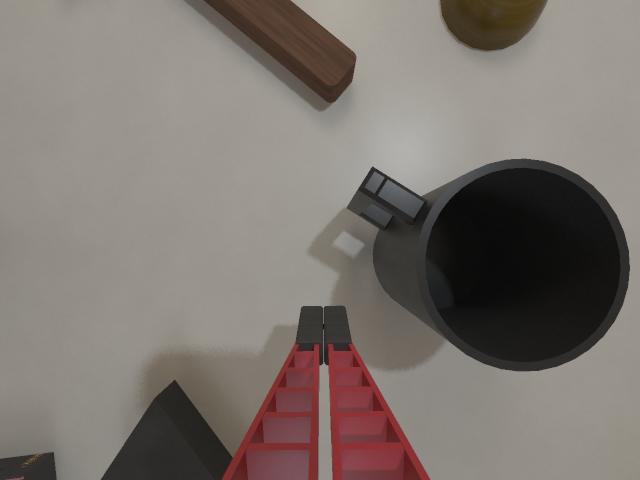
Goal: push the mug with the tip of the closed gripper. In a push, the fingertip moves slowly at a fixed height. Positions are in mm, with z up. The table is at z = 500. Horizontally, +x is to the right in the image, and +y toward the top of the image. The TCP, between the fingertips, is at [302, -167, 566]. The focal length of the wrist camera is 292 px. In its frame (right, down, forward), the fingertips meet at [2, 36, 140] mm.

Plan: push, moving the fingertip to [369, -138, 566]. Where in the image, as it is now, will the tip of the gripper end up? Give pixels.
[463, 254]

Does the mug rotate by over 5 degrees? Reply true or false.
false

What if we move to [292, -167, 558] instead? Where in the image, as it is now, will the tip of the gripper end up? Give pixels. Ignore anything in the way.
[302, 311]

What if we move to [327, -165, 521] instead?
[362, 295]
